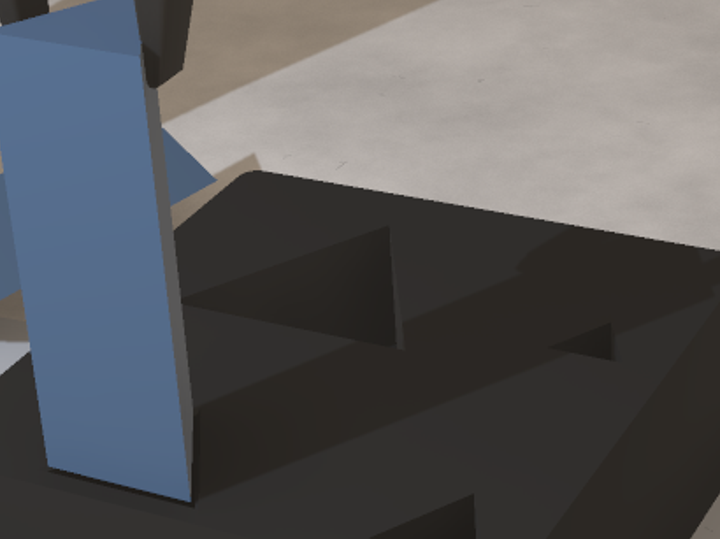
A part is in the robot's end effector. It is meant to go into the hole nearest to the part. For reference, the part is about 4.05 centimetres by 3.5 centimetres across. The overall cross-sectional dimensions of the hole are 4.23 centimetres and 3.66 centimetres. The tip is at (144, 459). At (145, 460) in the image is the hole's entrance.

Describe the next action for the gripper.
It's lined up and straight, so push it straight in.
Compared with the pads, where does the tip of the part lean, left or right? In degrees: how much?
0 degrees
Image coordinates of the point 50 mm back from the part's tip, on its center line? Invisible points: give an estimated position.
(121, 279)
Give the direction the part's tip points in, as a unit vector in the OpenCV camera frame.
[0.05, 0.86, 0.50]
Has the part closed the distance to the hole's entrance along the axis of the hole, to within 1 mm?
Yes
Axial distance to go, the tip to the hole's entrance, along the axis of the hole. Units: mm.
0.3 mm
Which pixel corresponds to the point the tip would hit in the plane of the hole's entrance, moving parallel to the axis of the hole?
(144, 460)
